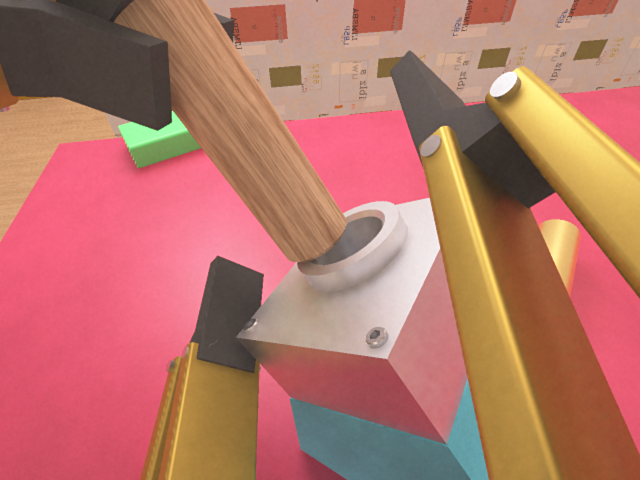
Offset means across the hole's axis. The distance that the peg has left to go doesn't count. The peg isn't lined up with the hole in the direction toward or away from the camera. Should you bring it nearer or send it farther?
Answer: Nearer
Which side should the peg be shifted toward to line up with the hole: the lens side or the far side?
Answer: the lens side
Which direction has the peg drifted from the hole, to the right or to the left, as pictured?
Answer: It has drifted to the left.
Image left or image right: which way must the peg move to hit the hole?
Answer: Image right
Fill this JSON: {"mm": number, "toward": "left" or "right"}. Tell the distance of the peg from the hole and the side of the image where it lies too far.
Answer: {"mm": 10, "toward": "left"}
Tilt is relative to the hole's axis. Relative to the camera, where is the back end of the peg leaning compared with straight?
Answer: Toward the camera
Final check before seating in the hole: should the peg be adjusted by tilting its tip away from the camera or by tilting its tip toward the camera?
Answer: It should be adjusted by tilting its tip 2° toward the camera.
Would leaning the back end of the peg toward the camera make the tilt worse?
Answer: Yes
